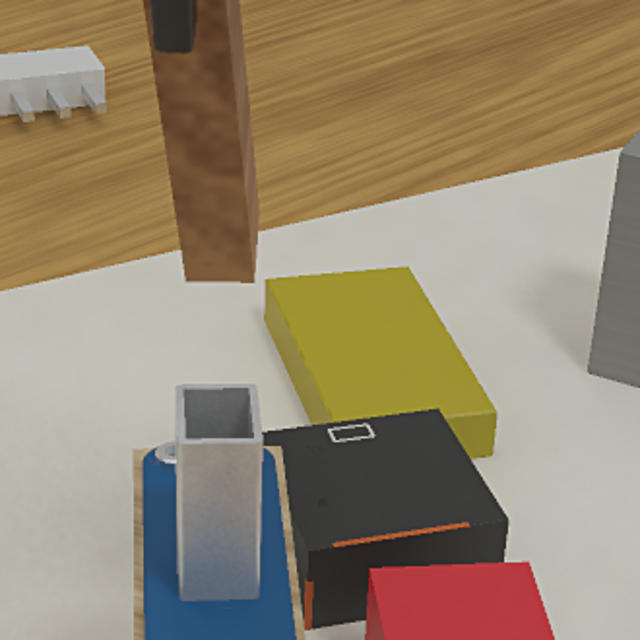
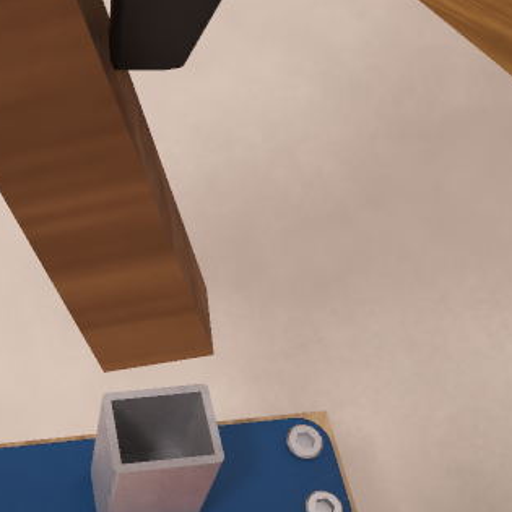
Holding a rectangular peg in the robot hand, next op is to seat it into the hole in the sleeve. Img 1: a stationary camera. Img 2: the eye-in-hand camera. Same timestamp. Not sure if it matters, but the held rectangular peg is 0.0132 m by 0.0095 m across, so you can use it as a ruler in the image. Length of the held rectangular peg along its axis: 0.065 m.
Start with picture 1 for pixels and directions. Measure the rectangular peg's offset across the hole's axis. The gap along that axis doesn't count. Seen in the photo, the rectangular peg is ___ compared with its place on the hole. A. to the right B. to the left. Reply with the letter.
A
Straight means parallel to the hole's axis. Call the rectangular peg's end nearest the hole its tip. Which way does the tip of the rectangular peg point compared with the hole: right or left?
Right
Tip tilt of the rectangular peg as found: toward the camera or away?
As found, the tip is tilted 20° away from the camera.
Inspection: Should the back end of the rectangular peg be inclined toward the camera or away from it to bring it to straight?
The back end should be inclined 20° away from the camera.
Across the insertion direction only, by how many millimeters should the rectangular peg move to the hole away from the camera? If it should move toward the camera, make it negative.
+4 mm
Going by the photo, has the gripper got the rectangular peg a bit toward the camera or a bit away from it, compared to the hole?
A bit toward the camera, 4 mm.
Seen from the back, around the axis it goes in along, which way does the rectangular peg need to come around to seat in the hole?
Counterclockwise
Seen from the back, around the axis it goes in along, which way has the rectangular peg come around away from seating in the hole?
Clockwise
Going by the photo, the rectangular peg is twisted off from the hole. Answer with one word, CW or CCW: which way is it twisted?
CW
